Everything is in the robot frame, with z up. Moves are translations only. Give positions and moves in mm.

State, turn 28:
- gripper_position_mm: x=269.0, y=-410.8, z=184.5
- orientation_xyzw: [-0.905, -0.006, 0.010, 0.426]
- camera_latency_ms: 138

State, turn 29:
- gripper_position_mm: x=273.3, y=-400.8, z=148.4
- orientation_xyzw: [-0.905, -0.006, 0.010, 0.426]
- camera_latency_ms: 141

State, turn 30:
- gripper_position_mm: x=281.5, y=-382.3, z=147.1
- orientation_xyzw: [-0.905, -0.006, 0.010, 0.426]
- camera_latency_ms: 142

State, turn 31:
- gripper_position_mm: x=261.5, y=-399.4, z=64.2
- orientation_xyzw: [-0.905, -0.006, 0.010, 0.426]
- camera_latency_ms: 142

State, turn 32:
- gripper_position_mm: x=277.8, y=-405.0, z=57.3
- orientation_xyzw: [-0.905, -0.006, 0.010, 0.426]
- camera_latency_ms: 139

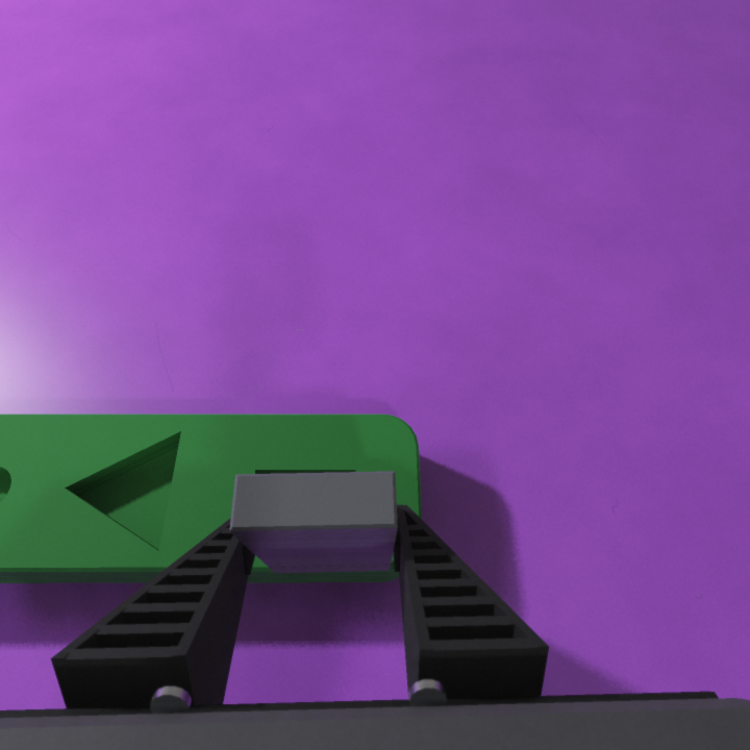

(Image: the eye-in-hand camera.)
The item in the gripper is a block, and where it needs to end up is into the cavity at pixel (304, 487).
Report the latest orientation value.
[-0.905, -0.006, 0.010, 0.426]
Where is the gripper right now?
x=277.8, y=-405.0, z=57.3
